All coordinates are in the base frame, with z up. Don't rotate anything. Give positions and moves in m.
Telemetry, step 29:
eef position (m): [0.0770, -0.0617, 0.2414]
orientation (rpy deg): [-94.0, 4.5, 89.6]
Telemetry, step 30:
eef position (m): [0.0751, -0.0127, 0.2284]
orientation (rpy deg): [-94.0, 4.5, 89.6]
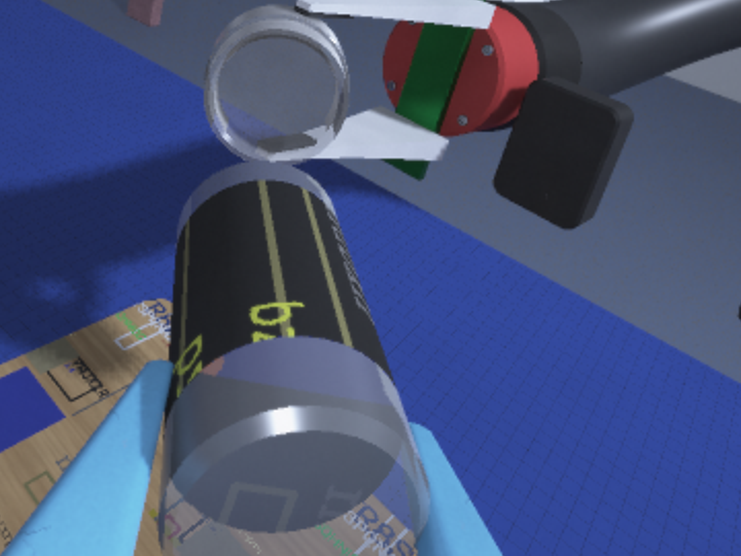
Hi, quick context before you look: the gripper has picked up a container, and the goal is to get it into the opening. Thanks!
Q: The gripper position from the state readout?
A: [0.0751, -0.0127, 0.2284]
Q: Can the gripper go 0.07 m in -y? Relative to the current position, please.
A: [0.0000, -0.0700, 0.0000]
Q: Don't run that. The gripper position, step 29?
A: [0.0770, -0.0617, 0.2414]
